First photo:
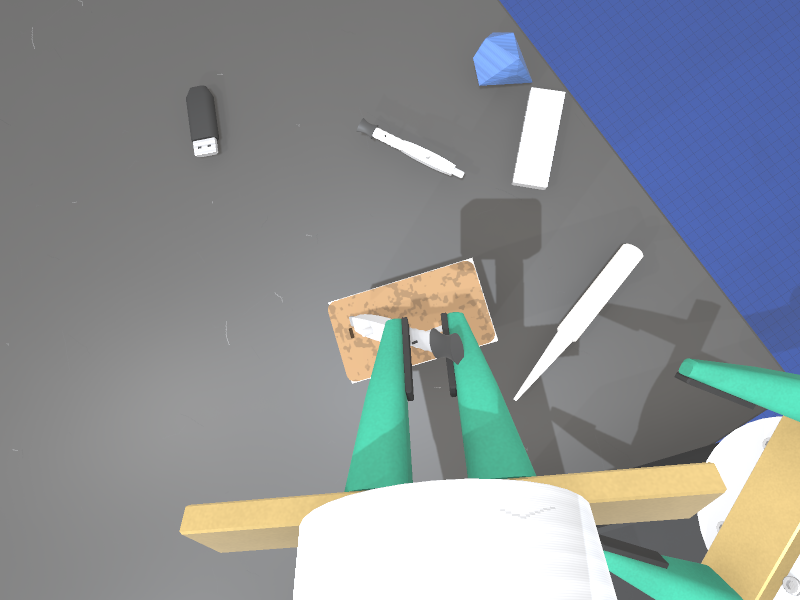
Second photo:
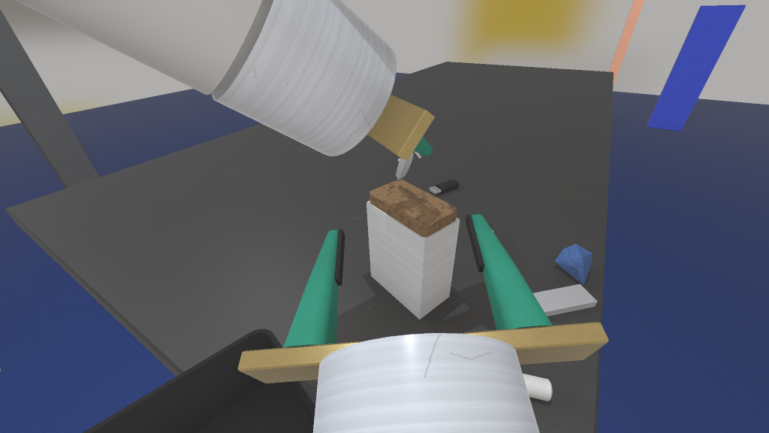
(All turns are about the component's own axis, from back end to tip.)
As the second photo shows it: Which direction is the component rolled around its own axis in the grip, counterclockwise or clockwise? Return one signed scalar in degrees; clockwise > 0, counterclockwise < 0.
-5.7

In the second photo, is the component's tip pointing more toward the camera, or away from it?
away

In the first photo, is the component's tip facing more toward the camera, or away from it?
away
